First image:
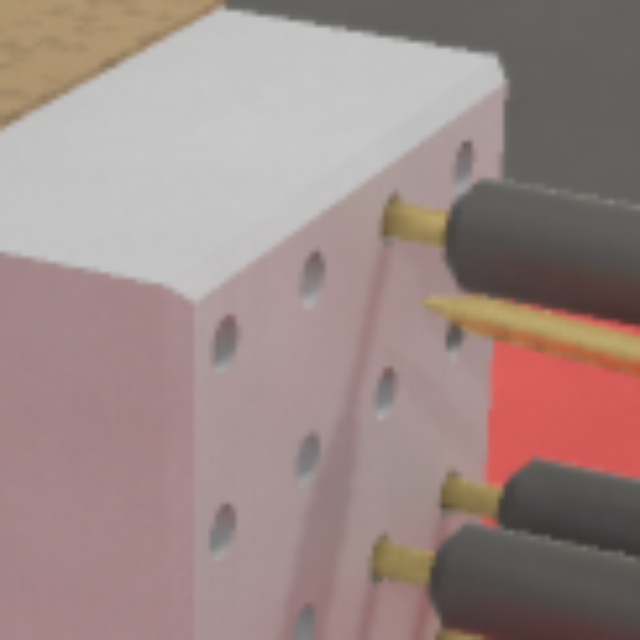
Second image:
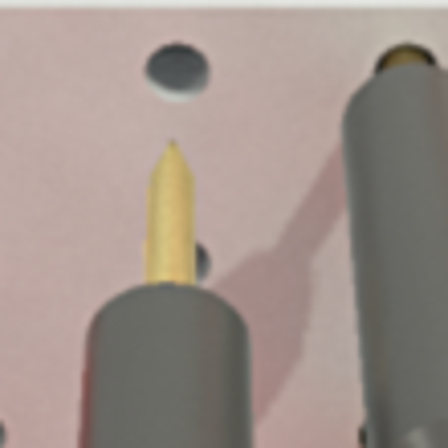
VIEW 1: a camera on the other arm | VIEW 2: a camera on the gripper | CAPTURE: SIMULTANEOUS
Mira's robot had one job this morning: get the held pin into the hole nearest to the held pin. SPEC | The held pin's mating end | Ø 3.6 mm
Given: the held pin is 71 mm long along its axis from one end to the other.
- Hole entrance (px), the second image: [177, 72]
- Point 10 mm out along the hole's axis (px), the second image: [175, 136]
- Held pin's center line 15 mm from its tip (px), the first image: [574, 340]
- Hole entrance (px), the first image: [312, 278]
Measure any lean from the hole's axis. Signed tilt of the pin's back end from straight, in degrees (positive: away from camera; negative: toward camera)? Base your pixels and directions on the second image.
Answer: +3°
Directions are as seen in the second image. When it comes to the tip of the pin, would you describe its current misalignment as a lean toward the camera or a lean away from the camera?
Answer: Toward
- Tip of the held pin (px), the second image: [172, 142]
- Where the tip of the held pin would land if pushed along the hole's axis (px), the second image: [175, 72]
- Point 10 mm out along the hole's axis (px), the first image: [412, 298]
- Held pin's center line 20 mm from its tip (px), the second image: [169, 304]
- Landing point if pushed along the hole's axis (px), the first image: [311, 279]
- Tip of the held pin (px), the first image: [421, 300]
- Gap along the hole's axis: 11 mm
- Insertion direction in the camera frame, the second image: [0.00, -0.58, 0.82]
